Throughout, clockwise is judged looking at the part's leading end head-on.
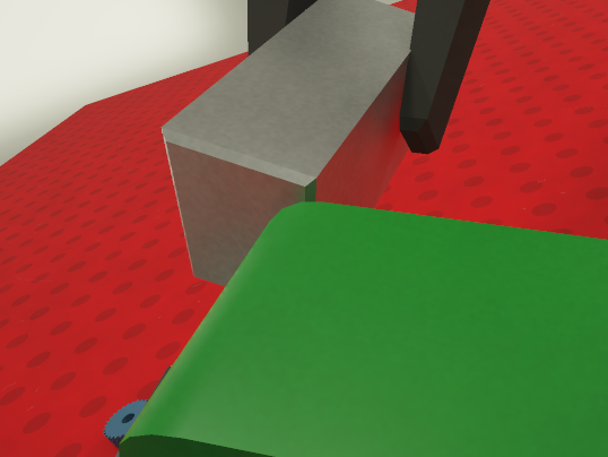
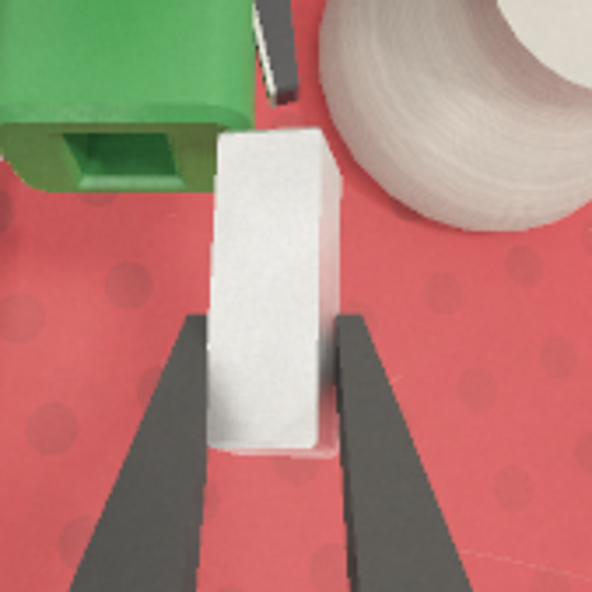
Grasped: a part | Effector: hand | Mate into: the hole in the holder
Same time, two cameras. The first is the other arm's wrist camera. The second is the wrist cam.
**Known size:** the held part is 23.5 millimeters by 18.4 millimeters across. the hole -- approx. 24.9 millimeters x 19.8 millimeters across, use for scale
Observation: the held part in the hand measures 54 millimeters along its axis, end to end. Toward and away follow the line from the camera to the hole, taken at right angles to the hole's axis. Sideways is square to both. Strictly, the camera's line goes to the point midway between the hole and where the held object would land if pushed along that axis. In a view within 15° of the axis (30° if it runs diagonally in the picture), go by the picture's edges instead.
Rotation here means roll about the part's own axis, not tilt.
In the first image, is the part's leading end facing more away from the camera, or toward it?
toward
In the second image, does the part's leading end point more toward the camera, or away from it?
away
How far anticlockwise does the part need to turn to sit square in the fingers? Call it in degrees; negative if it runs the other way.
11.7
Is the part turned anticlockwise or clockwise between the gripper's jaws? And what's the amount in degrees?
clockwise, 11.7°
